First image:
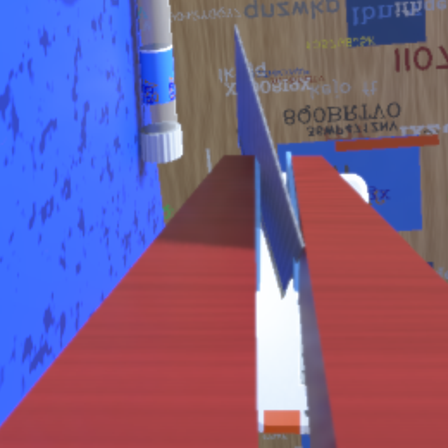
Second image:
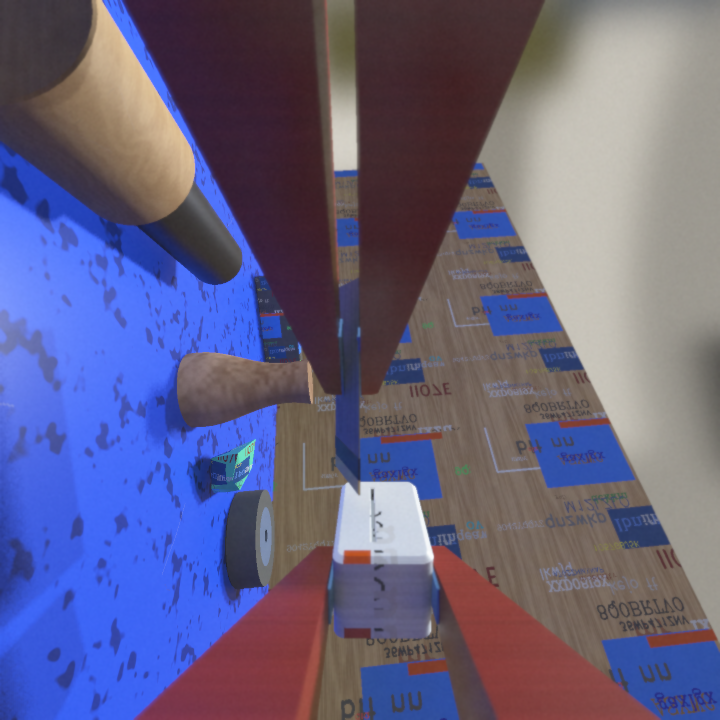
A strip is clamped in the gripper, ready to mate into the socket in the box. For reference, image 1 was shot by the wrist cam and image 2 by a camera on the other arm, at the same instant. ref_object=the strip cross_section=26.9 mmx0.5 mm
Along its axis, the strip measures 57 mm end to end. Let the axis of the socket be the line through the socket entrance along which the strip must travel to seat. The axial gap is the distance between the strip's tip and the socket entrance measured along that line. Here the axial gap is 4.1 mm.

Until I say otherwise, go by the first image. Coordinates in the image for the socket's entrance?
[300, 288]

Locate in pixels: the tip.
[259, 216]

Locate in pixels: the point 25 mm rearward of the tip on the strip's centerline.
[261, 185]

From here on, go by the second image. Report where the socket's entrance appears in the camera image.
[372, 511]

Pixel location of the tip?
[346, 478]

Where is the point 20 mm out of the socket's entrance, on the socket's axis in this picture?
[372, 440]

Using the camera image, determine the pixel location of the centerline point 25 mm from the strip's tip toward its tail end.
[346, 395]

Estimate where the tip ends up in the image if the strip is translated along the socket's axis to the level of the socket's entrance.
[346, 491]

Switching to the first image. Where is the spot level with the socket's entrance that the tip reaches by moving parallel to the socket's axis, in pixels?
[259, 218]

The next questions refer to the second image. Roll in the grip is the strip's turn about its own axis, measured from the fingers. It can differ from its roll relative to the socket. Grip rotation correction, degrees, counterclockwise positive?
-17.6°

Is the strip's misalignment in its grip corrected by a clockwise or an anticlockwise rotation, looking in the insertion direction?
Clockwise

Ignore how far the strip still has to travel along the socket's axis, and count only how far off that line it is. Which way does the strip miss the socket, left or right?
left

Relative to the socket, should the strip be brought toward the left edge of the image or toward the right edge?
It should be brought toward the right edge.

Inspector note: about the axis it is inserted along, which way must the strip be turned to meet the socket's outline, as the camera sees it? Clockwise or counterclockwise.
clockwise

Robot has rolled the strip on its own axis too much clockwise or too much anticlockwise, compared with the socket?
anticlockwise

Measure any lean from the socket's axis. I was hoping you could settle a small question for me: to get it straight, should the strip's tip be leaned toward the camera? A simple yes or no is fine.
No

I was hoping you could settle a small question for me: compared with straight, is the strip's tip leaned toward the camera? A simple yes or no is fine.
Yes

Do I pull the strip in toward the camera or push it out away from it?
Pull it in toward the camera, 11.4 mm.
